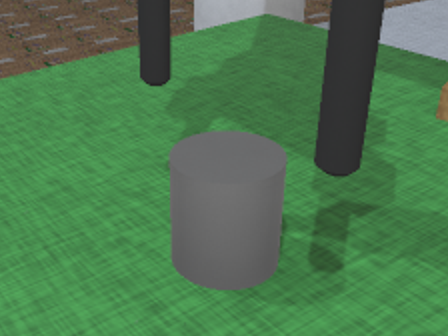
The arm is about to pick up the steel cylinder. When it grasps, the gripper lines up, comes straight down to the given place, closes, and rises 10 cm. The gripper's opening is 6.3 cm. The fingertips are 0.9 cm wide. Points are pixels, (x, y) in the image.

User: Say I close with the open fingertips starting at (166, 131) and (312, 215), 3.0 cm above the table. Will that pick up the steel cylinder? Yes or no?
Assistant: Yes
